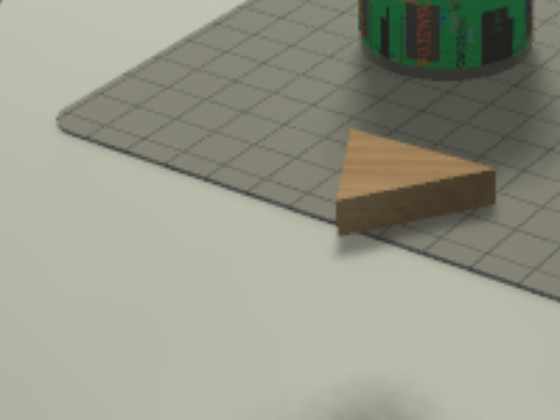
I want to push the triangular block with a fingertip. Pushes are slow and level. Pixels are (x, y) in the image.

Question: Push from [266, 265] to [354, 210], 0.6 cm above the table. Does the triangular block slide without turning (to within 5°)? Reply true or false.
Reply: true
